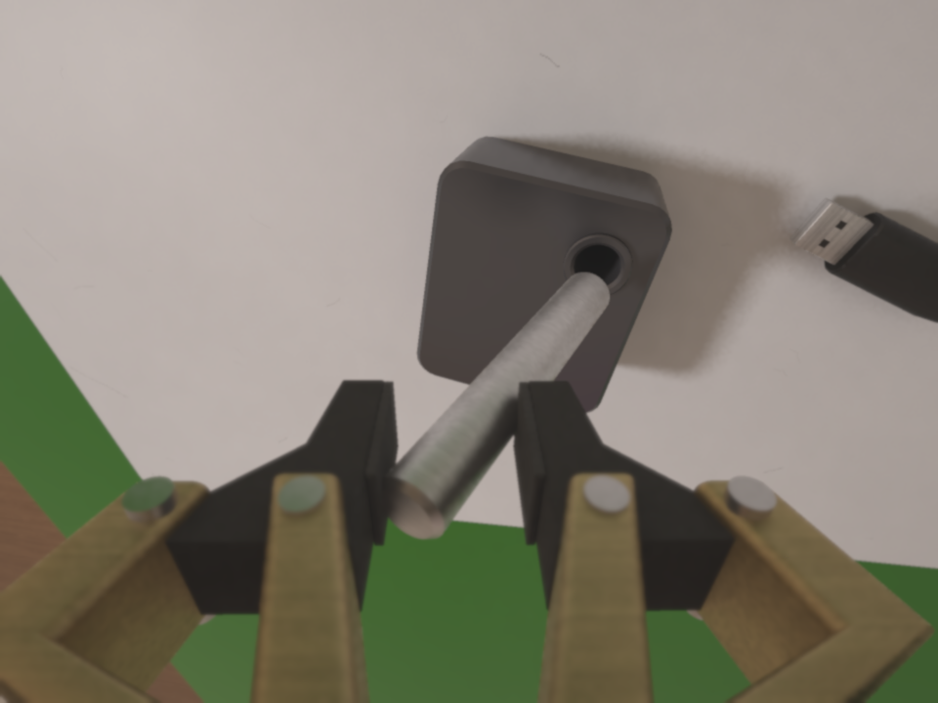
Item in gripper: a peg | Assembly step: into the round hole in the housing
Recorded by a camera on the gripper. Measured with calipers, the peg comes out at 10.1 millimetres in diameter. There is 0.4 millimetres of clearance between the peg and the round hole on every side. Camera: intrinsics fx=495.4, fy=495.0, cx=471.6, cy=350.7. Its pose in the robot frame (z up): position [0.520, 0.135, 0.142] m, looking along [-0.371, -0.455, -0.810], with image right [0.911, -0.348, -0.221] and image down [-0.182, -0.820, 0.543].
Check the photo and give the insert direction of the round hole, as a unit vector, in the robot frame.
[0.00, 0.00, -1.00]
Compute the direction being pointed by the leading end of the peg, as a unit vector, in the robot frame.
[0.29, -0.09, -0.95]
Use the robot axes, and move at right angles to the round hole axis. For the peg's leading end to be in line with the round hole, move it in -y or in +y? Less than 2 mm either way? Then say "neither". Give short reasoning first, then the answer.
Move right ≈ 1.7 mm, along [0.96, -0.28, 0.00]
Move away from the camera ≈ -0.6 mm, along [-0.28, -0.96, 0.00]
y: 1.7 × -0.28 + -0.6 × -0.96 = 0.1 mm
Answer: neither
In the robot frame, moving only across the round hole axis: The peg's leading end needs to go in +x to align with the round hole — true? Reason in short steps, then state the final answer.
Move right ≈ 1.7 mm, along [0.96, -0.28, 0.00]
Move away from the camera ≈ -0.6 mm, along [-0.28, -0.96, 0.00]
x: 1.7 × 0.96 + -0.6 × -0.28 = 1.8 mm
Answer: yes
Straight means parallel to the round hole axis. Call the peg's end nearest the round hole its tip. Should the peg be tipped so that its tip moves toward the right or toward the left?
Its tip should move toward the left.
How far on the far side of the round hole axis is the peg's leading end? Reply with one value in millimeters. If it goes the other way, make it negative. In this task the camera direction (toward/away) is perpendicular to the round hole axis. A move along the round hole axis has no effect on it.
0.6
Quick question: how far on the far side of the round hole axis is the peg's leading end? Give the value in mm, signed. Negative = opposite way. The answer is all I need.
0.6
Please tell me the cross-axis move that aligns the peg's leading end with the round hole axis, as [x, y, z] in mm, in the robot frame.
[1.8, 0.1, 0.0]
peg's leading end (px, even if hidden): (587,292)
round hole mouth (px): (597,268)
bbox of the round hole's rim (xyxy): [573, 246, 621, 288]
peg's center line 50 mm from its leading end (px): (469,435)
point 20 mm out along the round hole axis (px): (595,308)
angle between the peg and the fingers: 32°
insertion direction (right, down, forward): [0.22, -0.54, 0.81]
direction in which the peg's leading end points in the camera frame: [0.51, -0.50, 0.70]
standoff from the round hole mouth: 11.6 mm
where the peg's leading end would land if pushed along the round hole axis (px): (589,270)
